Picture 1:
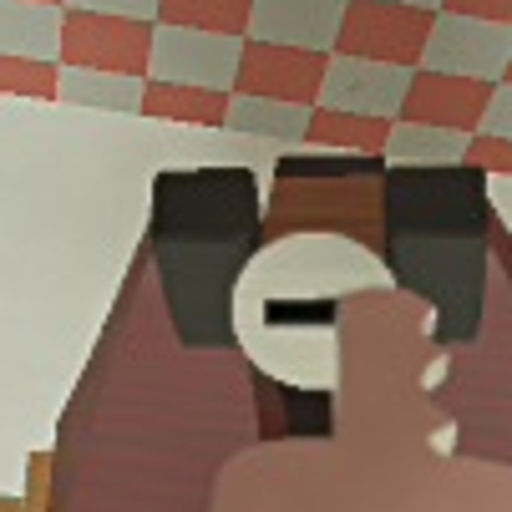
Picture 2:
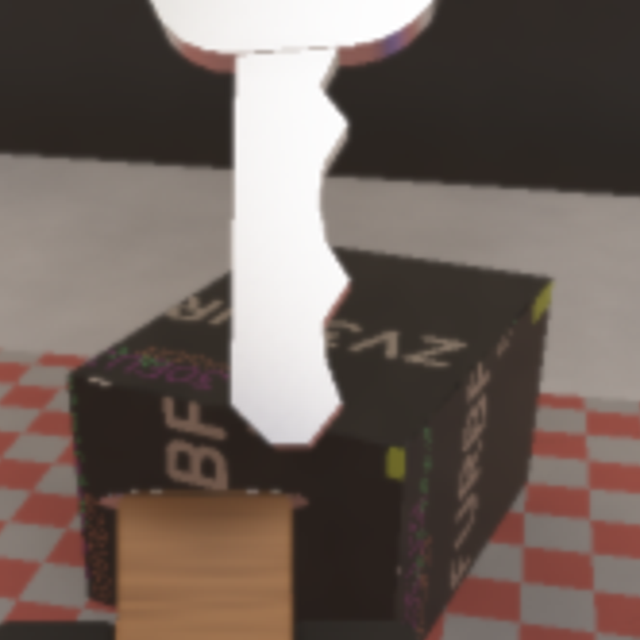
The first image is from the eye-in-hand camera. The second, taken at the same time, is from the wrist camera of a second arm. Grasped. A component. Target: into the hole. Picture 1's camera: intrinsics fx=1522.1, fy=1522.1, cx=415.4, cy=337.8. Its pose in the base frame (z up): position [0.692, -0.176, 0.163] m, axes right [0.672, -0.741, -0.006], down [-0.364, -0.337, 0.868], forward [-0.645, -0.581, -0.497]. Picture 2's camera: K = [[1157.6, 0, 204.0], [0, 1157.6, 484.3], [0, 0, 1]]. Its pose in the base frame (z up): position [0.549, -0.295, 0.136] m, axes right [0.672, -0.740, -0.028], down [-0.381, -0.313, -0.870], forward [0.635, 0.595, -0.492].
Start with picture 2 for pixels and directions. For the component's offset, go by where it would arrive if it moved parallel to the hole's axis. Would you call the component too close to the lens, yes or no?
No
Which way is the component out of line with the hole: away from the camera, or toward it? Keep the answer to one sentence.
It is out of line away from the camera.
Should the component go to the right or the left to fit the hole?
It should go to the left.
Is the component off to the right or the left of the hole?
It's off to the right.
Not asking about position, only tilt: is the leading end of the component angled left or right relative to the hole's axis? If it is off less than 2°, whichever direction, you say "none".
none
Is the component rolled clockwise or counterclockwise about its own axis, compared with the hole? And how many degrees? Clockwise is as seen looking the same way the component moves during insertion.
Clockwise, 10.2°
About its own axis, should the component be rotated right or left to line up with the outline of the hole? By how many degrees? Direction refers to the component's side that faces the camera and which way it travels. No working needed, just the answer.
Right, 10.2°
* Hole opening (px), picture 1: (316, 312)
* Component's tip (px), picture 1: (389, 300)
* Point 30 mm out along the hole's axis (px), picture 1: (298, 473)
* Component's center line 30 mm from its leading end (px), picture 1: (398, 467)
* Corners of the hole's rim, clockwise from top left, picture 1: (263, 298), (368, 296), (369, 325), (264, 327)
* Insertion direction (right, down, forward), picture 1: [-0.02, -0.39, 0.92]
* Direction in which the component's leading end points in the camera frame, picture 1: [-0.04, -0.39, 0.92]
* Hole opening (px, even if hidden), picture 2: (204, 502)
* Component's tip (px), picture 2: (291, 446)
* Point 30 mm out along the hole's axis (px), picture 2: (204, 104)
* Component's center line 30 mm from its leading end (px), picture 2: (294, 65)
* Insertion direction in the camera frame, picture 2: [0.00, 0.99, -0.13]
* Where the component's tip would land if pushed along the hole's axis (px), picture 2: (292, 507)
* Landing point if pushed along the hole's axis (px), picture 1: (389, 280)
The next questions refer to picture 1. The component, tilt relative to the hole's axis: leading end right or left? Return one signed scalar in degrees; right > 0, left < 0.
-1.1
